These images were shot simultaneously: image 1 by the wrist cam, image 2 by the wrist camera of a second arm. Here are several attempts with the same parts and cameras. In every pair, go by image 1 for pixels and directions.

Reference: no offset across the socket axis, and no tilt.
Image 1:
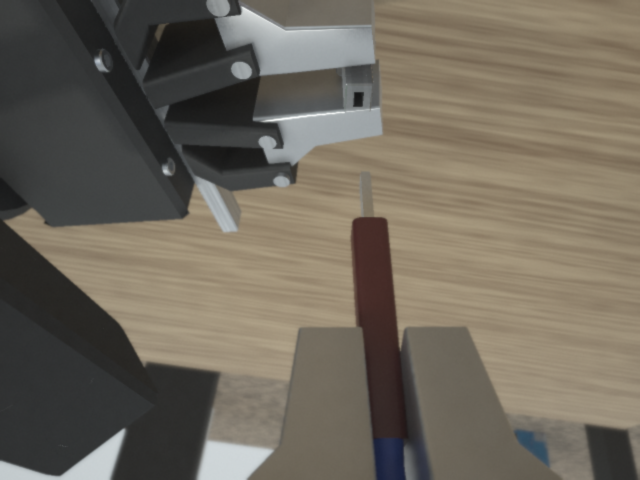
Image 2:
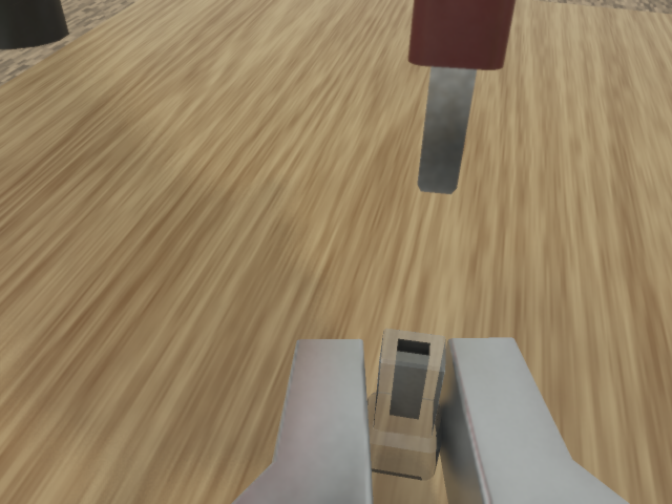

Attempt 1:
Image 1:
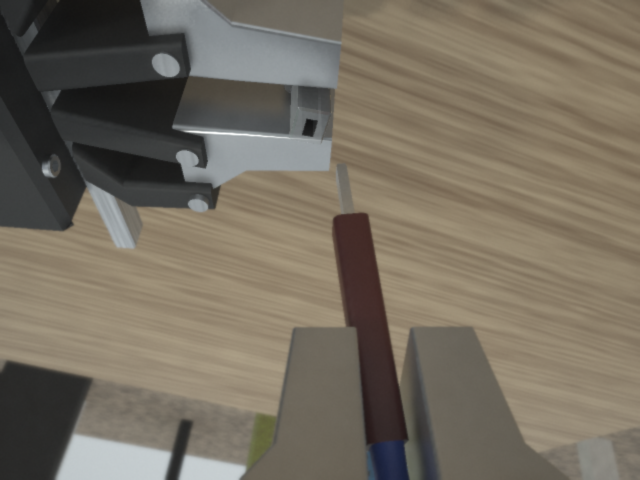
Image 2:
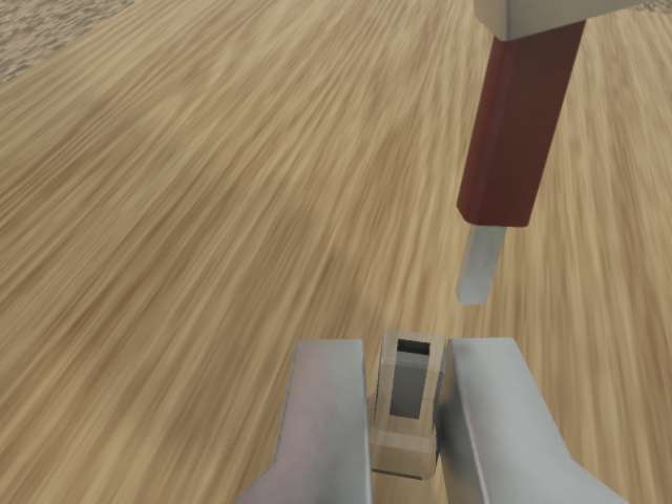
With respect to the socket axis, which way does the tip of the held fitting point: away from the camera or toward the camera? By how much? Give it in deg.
Toward, 4 degrees
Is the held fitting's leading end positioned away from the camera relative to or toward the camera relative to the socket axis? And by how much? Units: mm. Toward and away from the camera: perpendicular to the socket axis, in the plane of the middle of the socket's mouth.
Away, 9 mm
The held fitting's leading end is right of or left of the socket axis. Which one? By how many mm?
Right, 6 mm
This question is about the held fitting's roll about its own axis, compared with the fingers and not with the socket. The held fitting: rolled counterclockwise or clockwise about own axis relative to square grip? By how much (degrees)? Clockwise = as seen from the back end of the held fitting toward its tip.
0 degrees
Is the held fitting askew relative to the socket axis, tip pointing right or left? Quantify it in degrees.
Left, 6 degrees
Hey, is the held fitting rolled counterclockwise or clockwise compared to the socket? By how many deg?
Counterclockwise, 13 degrees
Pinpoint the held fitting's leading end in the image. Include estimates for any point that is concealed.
[340, 168]

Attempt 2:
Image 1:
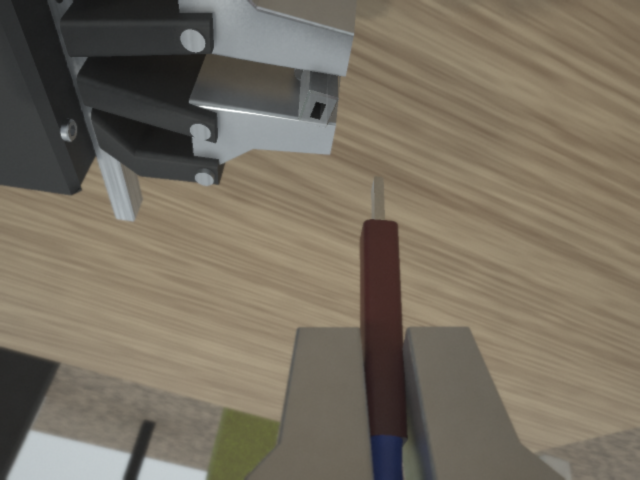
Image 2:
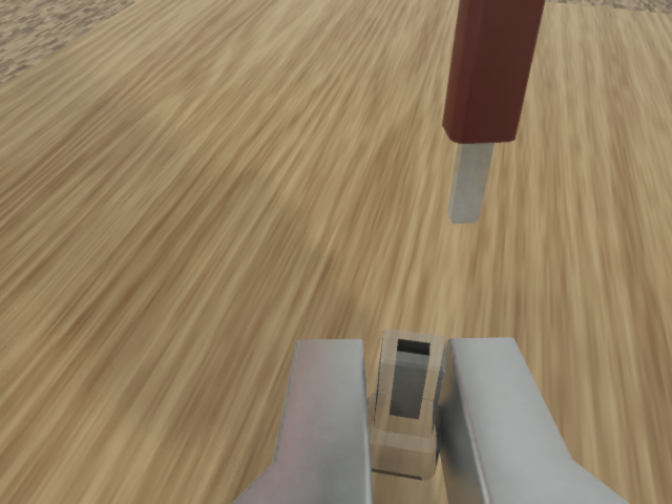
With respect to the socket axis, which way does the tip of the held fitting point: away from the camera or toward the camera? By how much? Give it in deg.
Away, 1 degree
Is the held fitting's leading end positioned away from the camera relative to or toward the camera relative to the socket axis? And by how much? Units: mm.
Away, 10 mm
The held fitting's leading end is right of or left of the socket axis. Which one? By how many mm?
Right, 12 mm
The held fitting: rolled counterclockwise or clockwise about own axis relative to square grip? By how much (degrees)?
Clockwise, 3 degrees
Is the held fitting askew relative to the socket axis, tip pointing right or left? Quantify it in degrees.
Right, 2 degrees
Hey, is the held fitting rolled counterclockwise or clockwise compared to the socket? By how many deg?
Counterclockwise, 15 degrees
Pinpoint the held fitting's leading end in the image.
[377, 181]

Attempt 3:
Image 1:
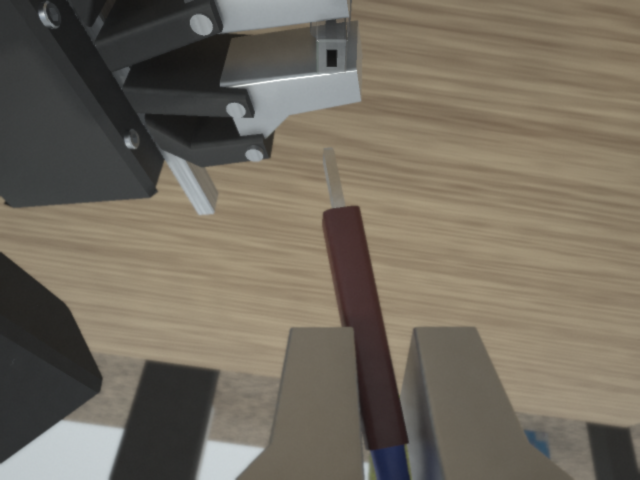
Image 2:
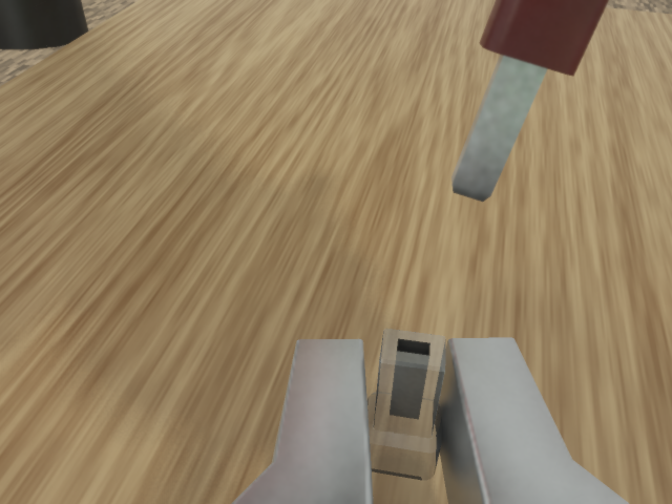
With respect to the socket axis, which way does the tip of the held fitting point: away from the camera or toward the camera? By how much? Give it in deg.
Toward, 13 degrees
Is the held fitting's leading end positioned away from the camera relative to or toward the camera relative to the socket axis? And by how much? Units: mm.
Away, 3 mm
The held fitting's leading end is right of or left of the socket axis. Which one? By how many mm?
Left, 1 mm
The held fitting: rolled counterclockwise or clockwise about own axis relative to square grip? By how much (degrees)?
Clockwise, 1 degree
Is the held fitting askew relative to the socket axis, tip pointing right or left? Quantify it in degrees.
Left, 9 degrees
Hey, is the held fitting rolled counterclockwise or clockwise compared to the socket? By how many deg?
0 degrees
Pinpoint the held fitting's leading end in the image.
[327, 152]

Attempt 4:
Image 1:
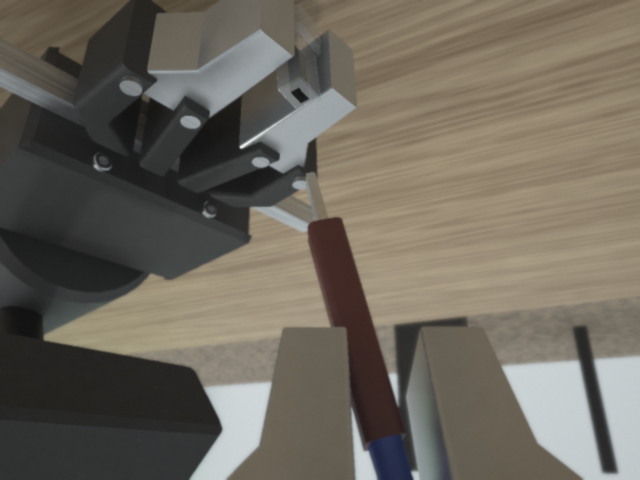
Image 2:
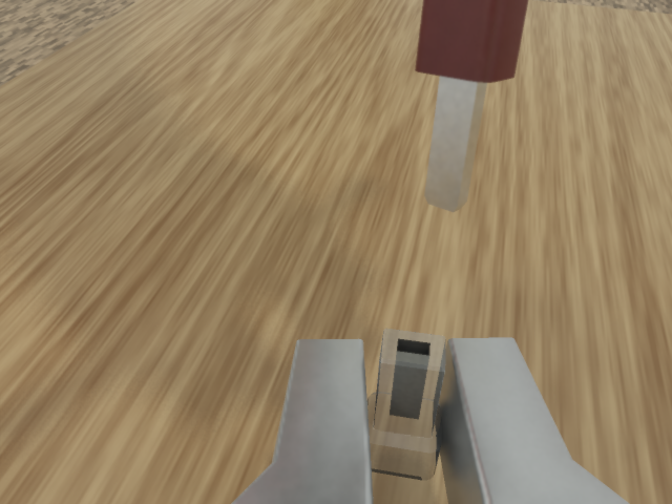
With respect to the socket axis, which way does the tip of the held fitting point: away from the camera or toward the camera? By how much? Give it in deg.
Away, 4 degrees
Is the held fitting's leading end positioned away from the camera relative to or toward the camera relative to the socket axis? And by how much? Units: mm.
Away, 1 mm
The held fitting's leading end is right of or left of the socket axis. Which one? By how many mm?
Right, 1 mm
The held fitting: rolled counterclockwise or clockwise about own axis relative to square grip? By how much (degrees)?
0 degrees
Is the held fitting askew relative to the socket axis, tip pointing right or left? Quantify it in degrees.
Left, 8 degrees
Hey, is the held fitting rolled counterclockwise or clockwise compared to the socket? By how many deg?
Clockwise, 32 degrees
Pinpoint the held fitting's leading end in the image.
[309, 177]

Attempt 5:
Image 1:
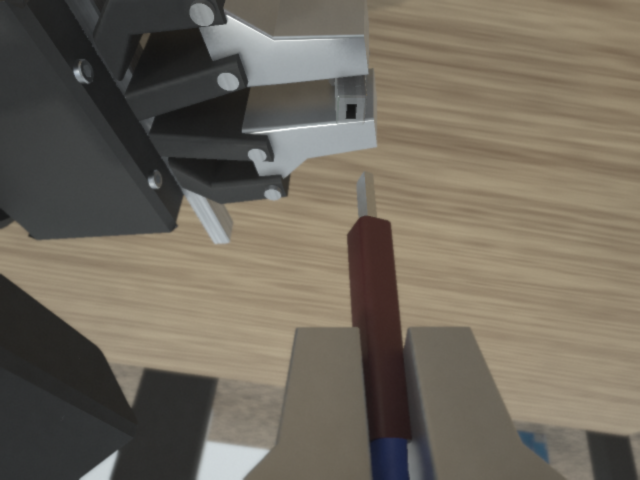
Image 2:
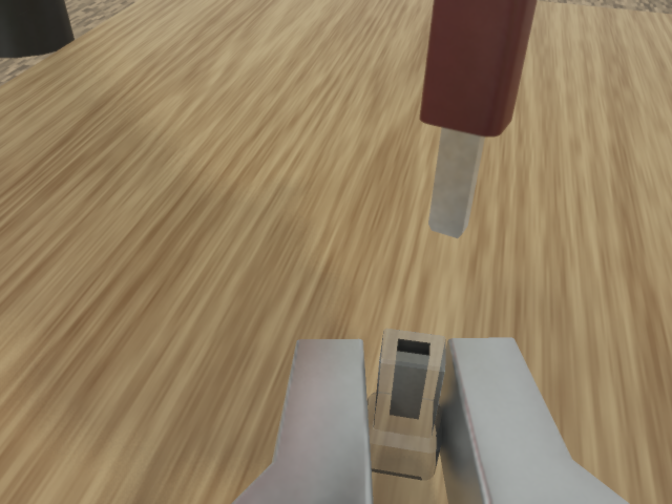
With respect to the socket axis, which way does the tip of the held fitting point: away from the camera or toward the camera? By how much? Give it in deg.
0 degrees
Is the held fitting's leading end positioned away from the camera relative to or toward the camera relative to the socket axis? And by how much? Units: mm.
Away, 2 mm
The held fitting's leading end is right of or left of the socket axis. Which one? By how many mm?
Right, 2 mm
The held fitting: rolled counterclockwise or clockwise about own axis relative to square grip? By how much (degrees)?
Clockwise, 20 degrees
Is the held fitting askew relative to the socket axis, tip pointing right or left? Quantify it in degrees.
0 degrees
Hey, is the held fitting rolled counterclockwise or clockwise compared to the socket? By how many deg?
Clockwise, 20 degrees
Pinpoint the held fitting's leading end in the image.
[364, 176]
